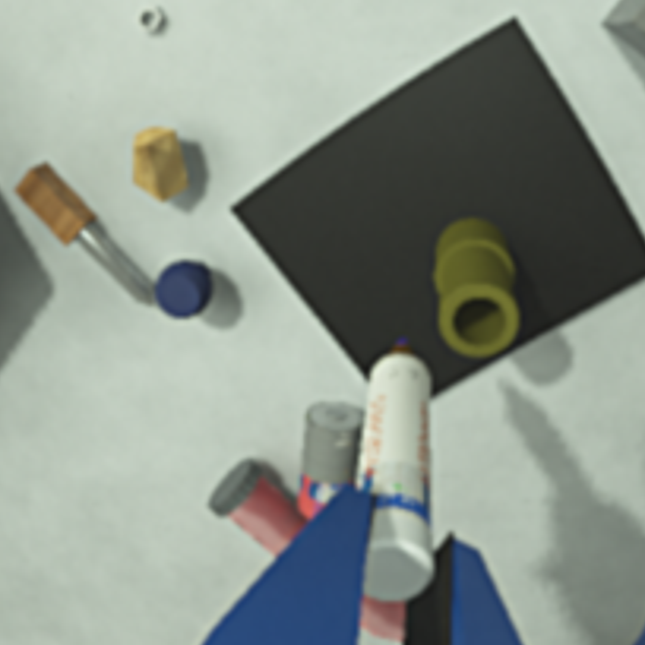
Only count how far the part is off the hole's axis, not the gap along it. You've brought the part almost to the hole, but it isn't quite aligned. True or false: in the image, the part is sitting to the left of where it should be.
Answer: True
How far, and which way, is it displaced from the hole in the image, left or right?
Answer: 22.6 mm left
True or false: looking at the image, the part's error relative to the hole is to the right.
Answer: False
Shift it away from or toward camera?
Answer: Toward
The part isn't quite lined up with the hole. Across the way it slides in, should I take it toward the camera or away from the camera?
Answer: toward
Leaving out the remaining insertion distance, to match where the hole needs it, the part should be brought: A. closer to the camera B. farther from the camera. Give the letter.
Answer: A
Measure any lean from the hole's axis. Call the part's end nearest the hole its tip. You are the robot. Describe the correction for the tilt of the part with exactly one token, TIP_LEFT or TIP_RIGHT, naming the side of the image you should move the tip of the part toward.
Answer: TIP_RIGHT
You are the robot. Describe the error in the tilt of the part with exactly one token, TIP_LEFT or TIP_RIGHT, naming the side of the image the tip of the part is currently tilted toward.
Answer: TIP_LEFT
